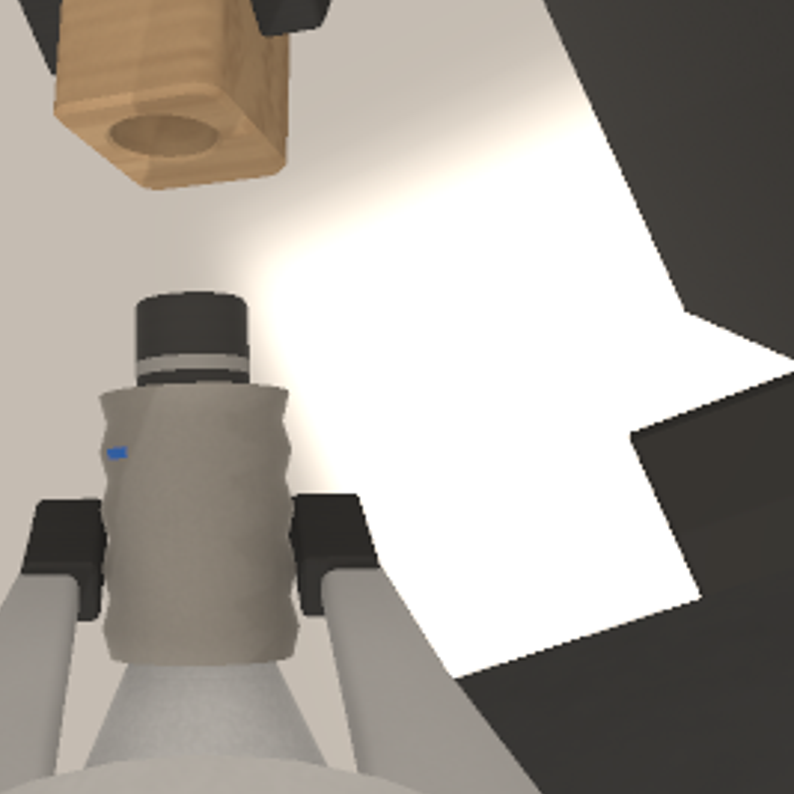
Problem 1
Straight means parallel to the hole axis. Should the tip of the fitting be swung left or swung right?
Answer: It should be swung right.

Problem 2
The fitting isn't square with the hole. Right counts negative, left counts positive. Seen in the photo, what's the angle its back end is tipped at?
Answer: -4°

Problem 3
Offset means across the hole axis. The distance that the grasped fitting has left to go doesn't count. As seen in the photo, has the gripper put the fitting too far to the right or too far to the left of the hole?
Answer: It has put it too far to the right.

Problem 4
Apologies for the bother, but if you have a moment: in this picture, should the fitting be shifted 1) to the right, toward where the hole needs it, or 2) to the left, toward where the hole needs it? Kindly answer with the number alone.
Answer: 2

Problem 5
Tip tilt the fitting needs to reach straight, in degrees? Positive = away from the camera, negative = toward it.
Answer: +4°

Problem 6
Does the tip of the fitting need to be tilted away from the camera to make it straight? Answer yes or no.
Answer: yes

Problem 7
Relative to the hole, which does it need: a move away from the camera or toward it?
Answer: away
